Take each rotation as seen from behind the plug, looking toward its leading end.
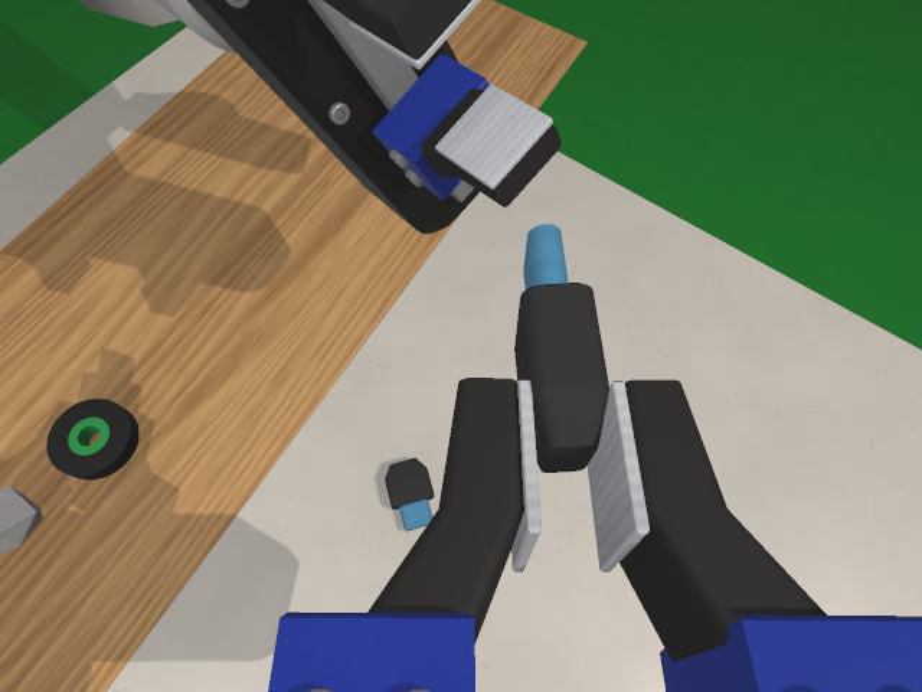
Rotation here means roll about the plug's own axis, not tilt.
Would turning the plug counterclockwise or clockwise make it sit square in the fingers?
clockwise
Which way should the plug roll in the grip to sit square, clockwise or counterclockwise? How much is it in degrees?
clockwise, 3°
